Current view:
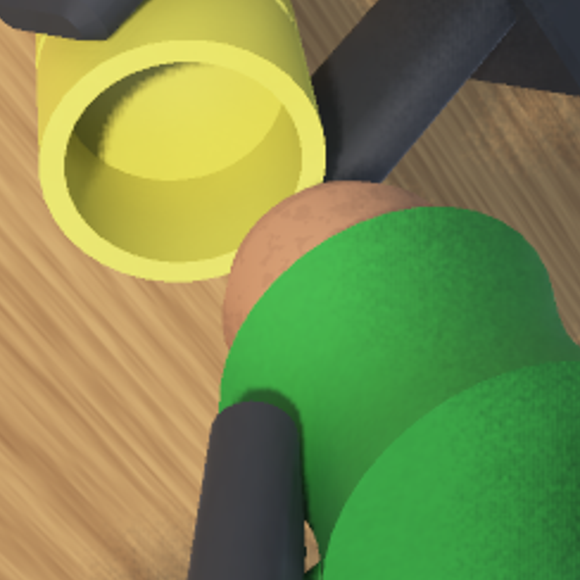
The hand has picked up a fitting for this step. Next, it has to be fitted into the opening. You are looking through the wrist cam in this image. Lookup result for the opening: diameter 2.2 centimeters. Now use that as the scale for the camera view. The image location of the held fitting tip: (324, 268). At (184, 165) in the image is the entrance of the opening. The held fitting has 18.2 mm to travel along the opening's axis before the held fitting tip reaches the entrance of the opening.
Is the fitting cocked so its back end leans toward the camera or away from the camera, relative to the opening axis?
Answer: Away
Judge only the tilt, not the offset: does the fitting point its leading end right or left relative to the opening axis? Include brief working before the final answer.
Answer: Leading end at (324, 268)
30 mm back along its center line: (471, 474)
If it were straight, that would be at (374, 492)
The difference has a component of 100.5 px right
At about 13.11 px/mm, that's 100.5 / 13.11 = 7.7 mm
Its back end leans asin(7.7 / 30) = 15° that way, so its leading end points left
=> Left
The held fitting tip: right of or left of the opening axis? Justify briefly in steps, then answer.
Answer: Leading end at (324, 268), opening at (184, 165)
Gap along the axis ≈ 18.2 mm
Pushed straight in, it lands at (299, 158)
Its miss has a component of 114.7 px right
Scale that way ≈ 10.75 px/mm
Offset = 114.7 / 10.75 = 10.7 mm
=> Right
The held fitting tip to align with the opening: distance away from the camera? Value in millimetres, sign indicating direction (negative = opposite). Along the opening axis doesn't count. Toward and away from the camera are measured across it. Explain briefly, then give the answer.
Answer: Leading end at (324, 268), opening at (184, 165)
Gap along the axis ≈ 18.2 mm
Pushed straight in, it lands at (299, 158)
Its miss has a component of 13.6 px away from the camera
Scale that way ≈ 9.04 px/mm
Offset = 13.6 / 9.04 = 1.5 mm
=> -1.5
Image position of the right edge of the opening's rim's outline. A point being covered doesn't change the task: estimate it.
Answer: (300, 144)
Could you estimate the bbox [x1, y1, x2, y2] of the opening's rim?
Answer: [64, 61, 301, 262]
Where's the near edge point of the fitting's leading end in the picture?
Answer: (312, 186)
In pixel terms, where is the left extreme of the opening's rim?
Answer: (66, 185)
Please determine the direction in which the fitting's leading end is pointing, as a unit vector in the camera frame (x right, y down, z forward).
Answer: [-0.44, -0.51, 0.73]
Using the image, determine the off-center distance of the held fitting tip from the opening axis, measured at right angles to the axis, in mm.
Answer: 10.8 mm
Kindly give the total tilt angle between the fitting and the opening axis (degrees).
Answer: 15°
